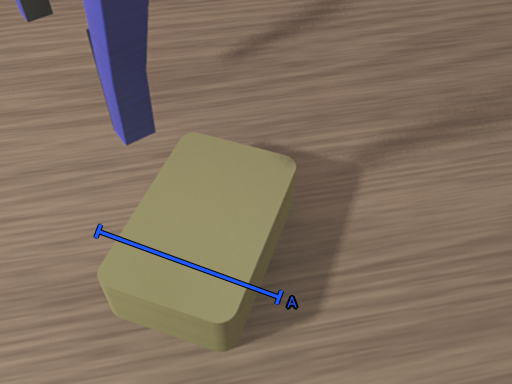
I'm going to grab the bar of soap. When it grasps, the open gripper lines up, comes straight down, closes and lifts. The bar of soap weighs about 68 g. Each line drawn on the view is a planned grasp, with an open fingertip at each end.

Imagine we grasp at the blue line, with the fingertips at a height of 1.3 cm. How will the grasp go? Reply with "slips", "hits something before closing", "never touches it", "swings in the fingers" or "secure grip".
secure grip
